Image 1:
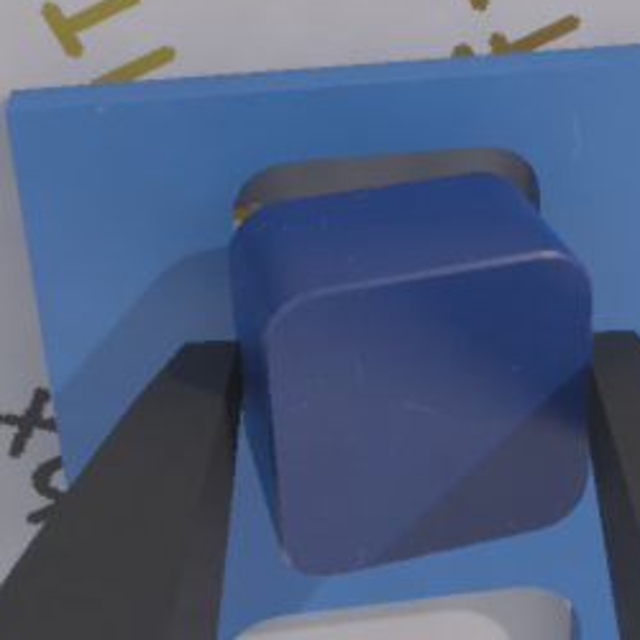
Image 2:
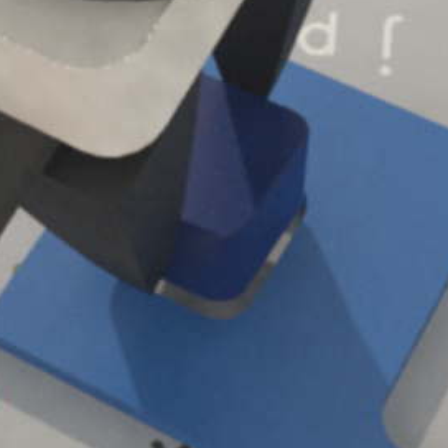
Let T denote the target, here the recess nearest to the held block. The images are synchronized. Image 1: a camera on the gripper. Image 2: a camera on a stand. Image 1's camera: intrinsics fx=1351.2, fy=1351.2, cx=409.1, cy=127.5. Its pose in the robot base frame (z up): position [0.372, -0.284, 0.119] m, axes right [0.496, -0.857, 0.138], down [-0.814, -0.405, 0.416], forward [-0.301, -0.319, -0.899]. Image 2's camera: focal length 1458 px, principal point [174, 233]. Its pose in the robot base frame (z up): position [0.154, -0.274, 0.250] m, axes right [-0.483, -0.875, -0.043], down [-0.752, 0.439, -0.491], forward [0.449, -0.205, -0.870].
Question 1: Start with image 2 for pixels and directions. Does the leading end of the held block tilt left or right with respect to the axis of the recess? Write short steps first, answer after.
Leading end at [196, 215]
20 mm back along its center line: [197, 155]
If it were straight, that would be at [193, 167]
The difference has a component of 3.9 px right
At about 4.81 px/mm, that's 3.9 / 4.81 = 0.8 mm
Its rear end leans asin(0.8 / 20) = 2° that way, so its leading end points left
=> Left
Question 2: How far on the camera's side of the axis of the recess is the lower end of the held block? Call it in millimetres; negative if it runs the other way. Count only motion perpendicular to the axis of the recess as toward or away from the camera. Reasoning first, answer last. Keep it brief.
Image 2: leading end at [196, 215], recess at [199, 222]
Image 1: leading end at [382, 319], recess at [391, 288]
Let g be the gap along the axis, d the offset away from image 2's camera, and s the offset to the right in image 2
s ≈ -0.5 mm
In image 2 it looks 1.4 mm out along the axis: 0.5 g + 0.87 d = 1.4
In image 1 it looks 3.5 mm out along the axis: 0.53 g - 0.32 d + 0.78 s = 3.5
Solving: g = 6.2 mm, d = -1.9 mm
=> 1.9
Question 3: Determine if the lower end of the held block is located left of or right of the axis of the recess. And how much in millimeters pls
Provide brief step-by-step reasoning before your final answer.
Leading end at [196, 215], recess at [199, 222]
Gap along the axis ≈ 6.1 mm
Pushed straight in, it lands at [197, 229]
Its miss has a component of 2.2 px left
Scale that way ≈ 4.48 px/mm
Offset = 2.2 / 4.48 = 0.5 mm
=> Left, 0.5 mm
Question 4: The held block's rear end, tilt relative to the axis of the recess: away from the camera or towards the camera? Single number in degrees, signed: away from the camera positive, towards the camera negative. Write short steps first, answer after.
If it were straight, the held block would be seen about 30° from end-on
It's seen about 39° from end-on
Its rear end leans 39 - 30 = 9° away from the camera, so its leading end points towards the camera
=> 9
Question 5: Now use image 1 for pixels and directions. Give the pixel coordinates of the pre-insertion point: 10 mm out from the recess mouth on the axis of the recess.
[401, 330]
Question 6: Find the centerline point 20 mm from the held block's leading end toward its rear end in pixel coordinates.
[428, 403]
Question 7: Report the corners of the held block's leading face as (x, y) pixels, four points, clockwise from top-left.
[227, 211], [518, 167], [518, 413], [251, 466]
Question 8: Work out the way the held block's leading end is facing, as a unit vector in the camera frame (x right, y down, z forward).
[-0.28, -0.36, 0.89]
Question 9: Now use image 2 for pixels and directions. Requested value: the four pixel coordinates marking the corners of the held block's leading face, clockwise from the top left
[166, 130], [309, 191], [230, 309], [80, 240]
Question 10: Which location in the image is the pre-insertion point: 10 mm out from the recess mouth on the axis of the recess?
[198, 199]
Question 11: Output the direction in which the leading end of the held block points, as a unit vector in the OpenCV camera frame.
[0.01, 0.61, 0.79]
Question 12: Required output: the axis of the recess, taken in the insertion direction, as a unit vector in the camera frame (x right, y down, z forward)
[0.04, 0.49, 0.87]
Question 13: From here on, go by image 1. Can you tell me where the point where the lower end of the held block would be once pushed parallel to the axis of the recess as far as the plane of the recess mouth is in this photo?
[377, 293]
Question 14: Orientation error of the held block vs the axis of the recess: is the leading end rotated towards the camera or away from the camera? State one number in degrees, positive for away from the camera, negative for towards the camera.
1
